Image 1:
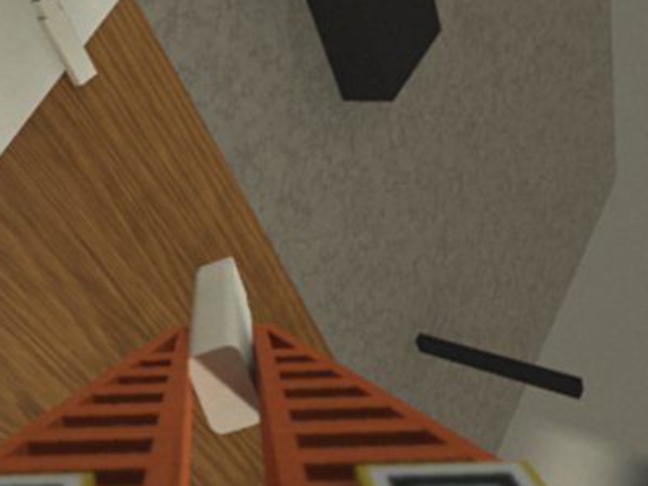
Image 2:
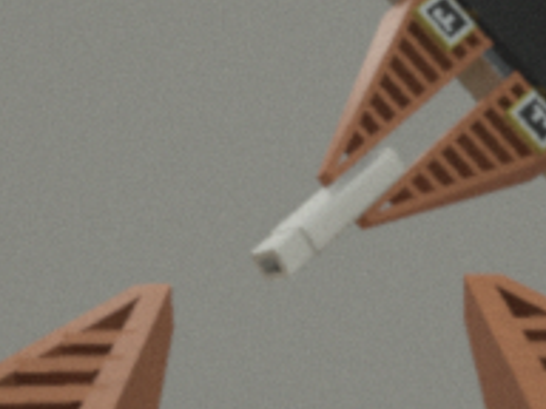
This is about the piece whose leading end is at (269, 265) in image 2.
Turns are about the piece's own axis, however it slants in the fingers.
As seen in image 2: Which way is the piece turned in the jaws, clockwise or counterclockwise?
Clockwise
